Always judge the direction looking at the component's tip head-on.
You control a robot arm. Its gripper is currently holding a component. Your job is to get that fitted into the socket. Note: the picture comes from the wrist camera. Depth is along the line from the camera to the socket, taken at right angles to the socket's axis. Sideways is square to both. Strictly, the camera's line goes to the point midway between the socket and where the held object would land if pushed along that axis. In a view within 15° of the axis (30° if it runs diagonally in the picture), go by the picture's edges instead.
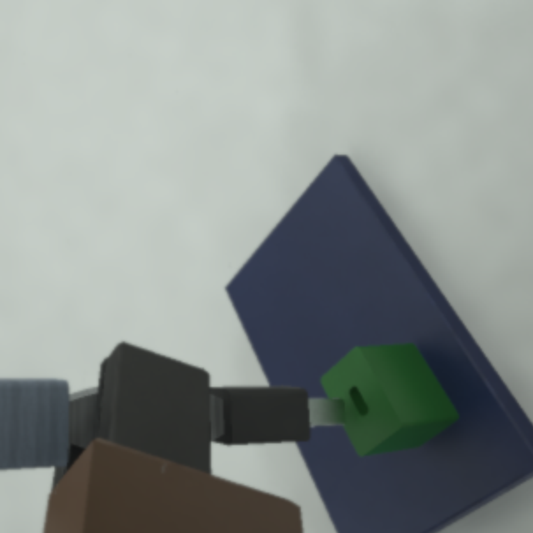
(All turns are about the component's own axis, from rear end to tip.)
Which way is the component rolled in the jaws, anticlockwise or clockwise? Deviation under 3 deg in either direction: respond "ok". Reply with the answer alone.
anticlockwise

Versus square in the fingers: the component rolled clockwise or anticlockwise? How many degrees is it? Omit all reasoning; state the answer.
anticlockwise, 31 deg
